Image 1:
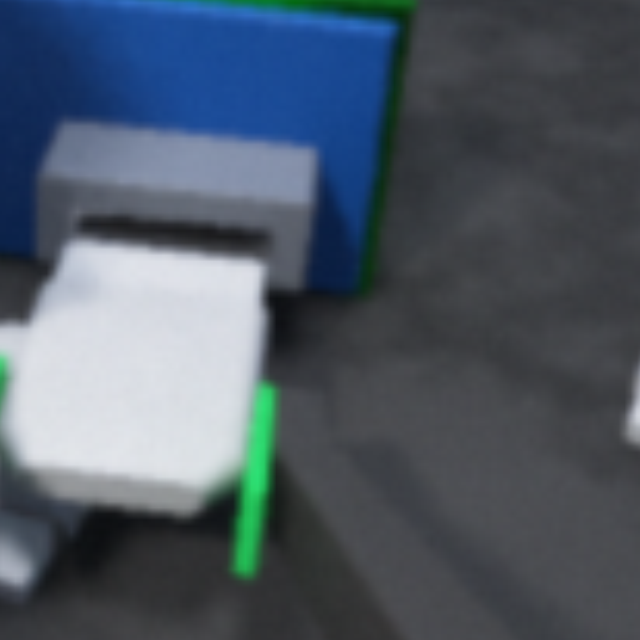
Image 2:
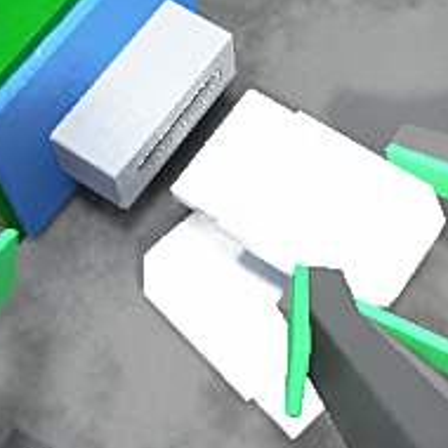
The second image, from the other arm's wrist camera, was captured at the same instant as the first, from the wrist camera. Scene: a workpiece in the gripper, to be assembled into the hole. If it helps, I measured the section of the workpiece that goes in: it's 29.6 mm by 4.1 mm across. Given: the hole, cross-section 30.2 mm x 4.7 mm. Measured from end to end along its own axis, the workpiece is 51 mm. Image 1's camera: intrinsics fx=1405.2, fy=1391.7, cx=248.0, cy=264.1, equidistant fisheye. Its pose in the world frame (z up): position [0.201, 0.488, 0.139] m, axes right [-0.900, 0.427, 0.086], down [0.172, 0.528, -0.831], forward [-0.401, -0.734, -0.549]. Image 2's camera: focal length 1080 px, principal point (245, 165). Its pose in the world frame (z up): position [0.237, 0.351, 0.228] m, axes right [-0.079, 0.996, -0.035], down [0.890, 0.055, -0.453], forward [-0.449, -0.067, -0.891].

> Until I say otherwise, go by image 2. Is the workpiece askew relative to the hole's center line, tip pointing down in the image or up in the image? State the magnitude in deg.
0°
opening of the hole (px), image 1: (171, 233)
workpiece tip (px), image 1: (164, 263)
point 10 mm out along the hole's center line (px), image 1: (163, 268)
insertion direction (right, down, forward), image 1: [0.08, -0.54, 0.84]
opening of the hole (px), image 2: (179, 122)
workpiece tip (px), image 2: (211, 141)
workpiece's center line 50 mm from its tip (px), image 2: (412, 261)
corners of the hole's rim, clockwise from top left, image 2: (218, 67), (220, 78), (139, 178), (136, 169)
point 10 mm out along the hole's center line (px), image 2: (217, 144)
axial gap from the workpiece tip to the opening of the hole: 8.6 mm
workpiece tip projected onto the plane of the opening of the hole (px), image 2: (179, 122)
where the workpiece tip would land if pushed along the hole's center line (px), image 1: (171, 233)
